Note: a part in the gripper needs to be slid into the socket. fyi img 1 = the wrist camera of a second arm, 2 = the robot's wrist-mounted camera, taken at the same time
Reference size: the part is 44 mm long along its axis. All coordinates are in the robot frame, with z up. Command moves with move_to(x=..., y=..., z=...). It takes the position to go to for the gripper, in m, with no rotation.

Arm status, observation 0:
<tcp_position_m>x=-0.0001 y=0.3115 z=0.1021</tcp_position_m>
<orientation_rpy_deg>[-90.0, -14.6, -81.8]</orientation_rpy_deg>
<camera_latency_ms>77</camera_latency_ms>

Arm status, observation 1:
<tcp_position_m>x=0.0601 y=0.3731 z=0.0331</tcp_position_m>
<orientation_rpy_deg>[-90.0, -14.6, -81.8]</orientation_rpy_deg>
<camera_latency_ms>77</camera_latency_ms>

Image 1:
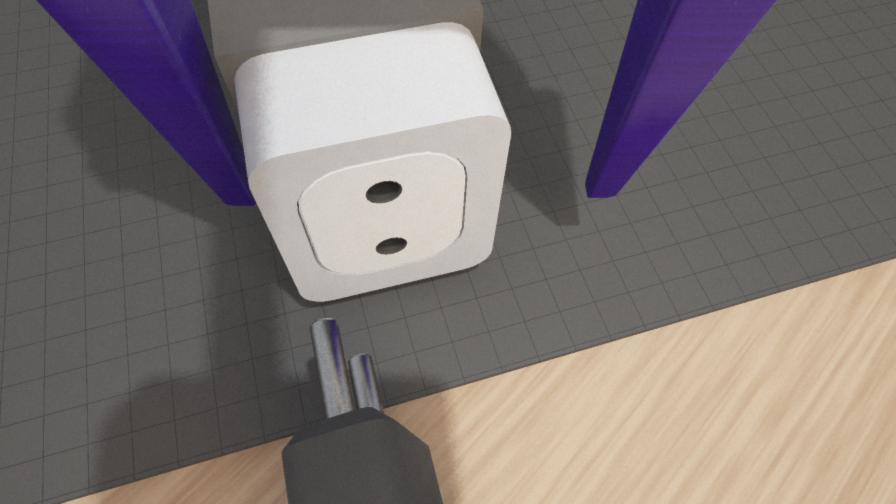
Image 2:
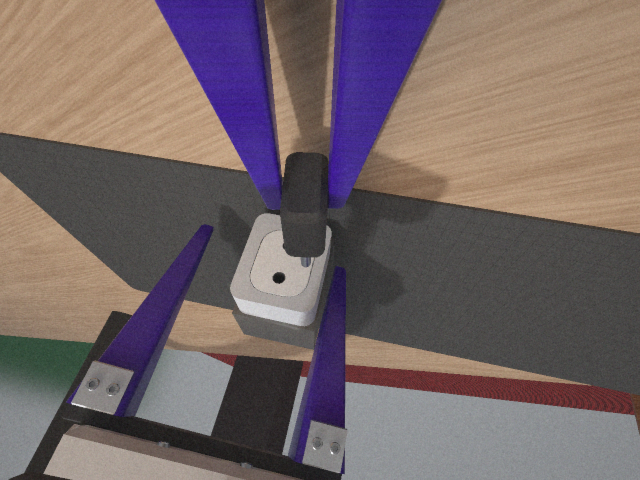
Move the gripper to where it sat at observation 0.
move_to(x=-0.0001, y=0.3115, z=0.1021)

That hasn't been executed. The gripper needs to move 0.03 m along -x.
move_to(x=0.0301, y=0.3731, z=0.0331)
